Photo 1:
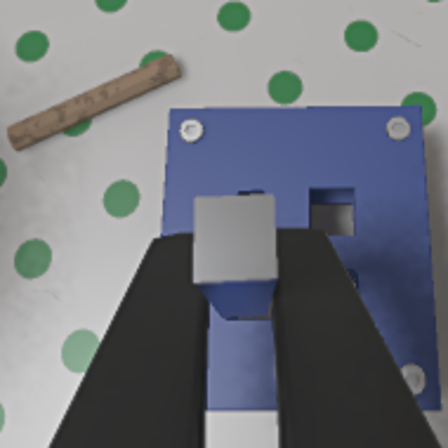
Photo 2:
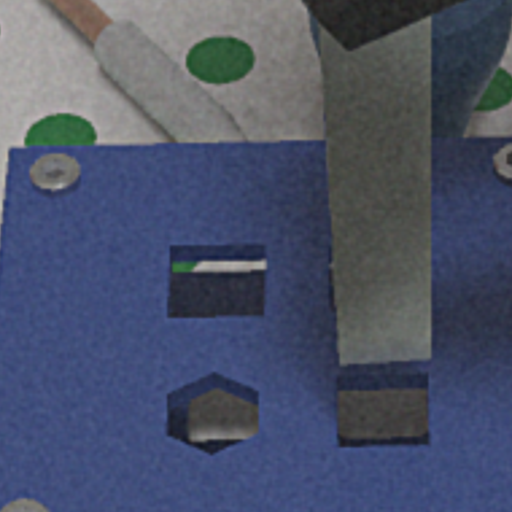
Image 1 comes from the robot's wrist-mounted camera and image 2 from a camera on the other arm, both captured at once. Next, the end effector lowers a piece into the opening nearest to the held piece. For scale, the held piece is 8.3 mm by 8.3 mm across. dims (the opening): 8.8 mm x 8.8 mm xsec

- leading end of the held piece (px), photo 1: (243, 293)
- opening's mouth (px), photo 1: (248, 296)
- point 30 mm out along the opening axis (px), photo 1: (232, 284)
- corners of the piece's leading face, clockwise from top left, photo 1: (221, 270), (265, 268), (266, 315), (222, 318)
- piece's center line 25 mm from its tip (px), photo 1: (242, 281)
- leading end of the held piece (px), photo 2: (382, 329)
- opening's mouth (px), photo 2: (382, 409)
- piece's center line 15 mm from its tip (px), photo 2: (378, 200)
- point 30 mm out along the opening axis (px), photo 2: (378, 179)
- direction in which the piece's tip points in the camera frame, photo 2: [0.01, 0.58, 0.82]
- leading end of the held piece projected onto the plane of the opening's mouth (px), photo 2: (383, 408)
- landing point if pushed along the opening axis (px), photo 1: (249, 296)
